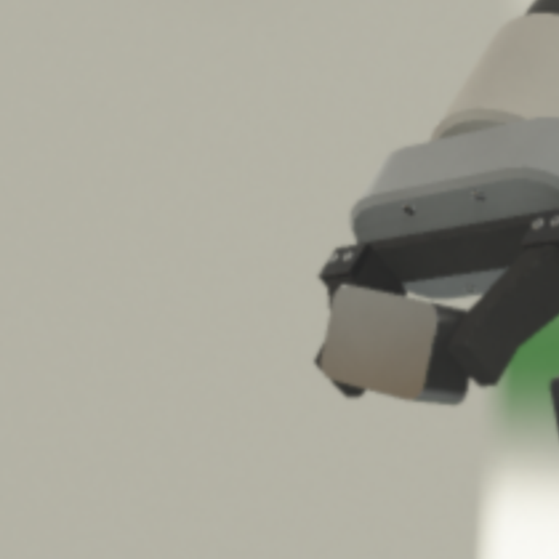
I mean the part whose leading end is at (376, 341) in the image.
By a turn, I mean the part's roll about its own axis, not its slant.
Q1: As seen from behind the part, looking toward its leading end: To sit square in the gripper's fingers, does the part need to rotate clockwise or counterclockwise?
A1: Clockwise
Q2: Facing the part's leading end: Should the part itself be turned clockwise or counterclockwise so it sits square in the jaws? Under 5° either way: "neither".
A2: Counterclockwise
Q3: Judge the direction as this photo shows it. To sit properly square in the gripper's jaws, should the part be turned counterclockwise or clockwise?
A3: Counterclockwise
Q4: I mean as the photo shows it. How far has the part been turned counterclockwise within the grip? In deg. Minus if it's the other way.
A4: -15
